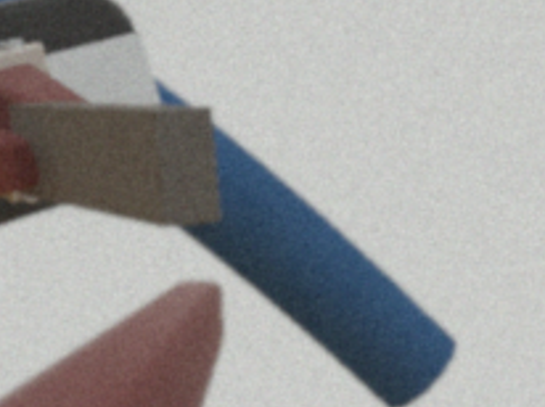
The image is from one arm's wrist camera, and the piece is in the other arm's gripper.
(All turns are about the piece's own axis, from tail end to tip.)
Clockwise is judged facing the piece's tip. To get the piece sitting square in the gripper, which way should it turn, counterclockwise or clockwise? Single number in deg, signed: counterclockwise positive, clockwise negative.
11
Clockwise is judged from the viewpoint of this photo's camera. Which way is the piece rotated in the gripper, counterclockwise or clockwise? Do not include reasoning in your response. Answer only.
Clockwise
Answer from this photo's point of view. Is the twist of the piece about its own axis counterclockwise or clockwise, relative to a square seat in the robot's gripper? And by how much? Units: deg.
Clockwise, 11°
